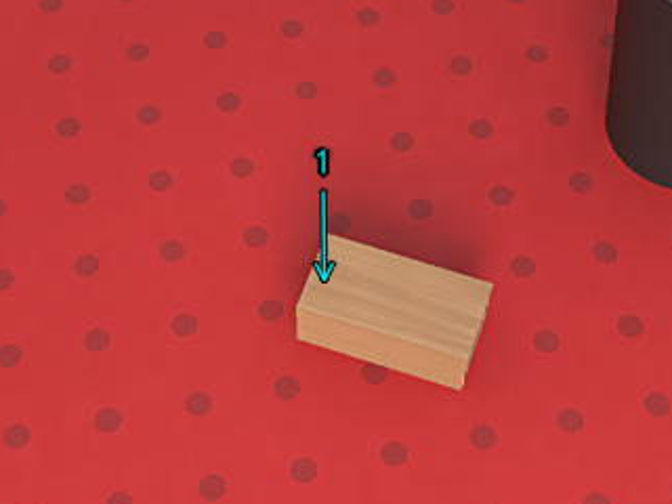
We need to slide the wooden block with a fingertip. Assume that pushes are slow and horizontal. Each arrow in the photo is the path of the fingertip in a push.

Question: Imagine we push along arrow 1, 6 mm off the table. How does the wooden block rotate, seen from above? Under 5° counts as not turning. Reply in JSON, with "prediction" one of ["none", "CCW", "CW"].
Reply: {"prediction": "CCW"}
